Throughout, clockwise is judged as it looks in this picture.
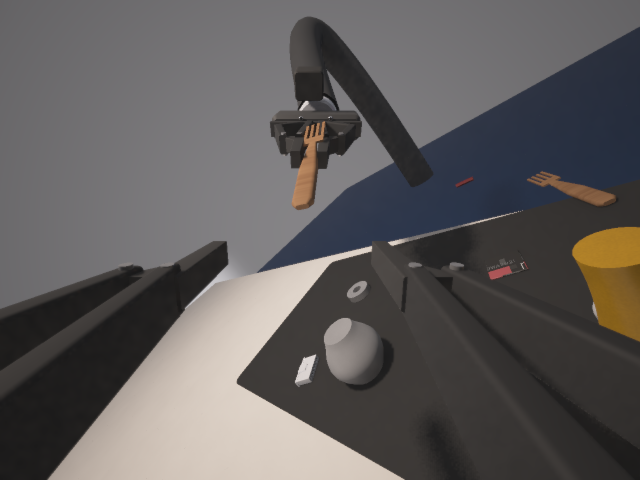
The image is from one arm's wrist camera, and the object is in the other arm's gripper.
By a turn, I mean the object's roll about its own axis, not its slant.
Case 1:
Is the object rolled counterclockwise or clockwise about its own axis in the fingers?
counterclockwise
